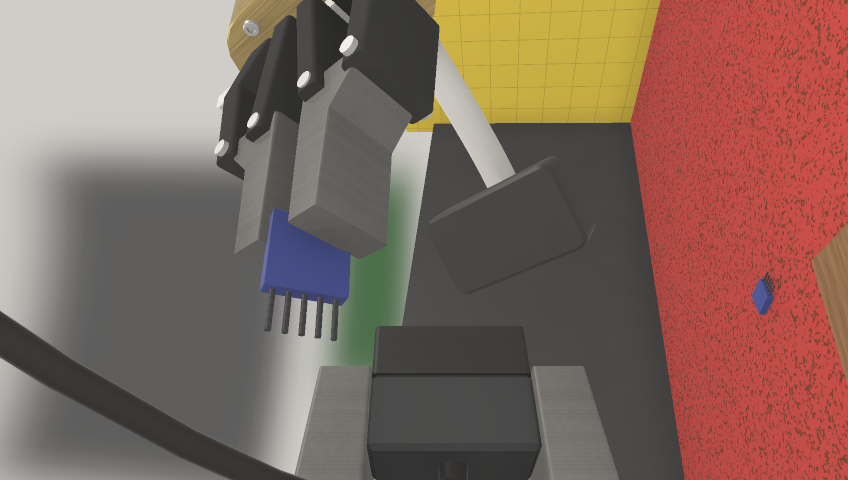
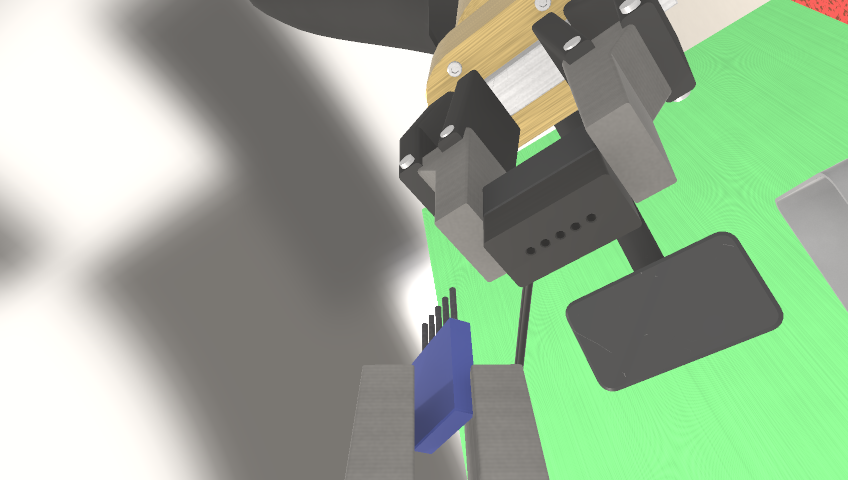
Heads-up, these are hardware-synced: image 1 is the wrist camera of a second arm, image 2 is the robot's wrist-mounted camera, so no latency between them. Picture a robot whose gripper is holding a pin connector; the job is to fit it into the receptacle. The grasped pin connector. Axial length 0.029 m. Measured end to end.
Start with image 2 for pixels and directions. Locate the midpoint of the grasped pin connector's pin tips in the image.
(438, 307)
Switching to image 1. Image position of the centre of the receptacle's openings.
(448, 347)
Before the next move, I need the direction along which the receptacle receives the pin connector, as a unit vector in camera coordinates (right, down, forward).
[0.00, 0.72, -0.70]
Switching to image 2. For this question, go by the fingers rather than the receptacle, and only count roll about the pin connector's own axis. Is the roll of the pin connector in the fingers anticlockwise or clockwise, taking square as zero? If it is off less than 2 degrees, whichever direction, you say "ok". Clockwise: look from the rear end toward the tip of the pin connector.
clockwise
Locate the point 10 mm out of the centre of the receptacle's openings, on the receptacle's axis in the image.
(566, 265)
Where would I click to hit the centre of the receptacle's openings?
(560, 235)
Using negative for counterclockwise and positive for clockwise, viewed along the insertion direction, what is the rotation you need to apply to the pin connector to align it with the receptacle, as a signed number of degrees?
+26°
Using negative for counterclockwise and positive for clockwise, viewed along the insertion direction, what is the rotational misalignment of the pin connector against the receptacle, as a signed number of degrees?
-26°
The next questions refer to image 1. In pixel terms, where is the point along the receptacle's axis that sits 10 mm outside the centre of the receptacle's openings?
(447, 307)
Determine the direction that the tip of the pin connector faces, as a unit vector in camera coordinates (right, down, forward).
[0.04, 0.84, -0.54]
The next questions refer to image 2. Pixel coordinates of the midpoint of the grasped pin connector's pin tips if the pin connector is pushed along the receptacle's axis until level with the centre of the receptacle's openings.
(439, 296)
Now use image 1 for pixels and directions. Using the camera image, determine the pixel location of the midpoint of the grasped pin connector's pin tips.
(301, 335)
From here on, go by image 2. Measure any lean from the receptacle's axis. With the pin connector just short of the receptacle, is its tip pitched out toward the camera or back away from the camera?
Out toward the camera
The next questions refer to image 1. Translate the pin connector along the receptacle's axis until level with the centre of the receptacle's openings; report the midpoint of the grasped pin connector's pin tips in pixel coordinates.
(298, 350)
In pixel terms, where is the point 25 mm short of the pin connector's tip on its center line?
(310, 234)
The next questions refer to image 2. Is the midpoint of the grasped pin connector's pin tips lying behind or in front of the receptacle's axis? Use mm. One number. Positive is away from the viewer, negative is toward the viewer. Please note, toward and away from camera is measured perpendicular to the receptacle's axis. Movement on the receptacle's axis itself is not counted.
15.4
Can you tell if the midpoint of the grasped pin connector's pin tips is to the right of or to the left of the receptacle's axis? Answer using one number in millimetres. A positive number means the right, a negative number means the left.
-26.2
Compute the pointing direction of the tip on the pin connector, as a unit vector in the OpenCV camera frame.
[-0.01, -0.72, 0.70]
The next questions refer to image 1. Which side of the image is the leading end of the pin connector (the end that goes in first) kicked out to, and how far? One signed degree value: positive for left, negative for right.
-4°
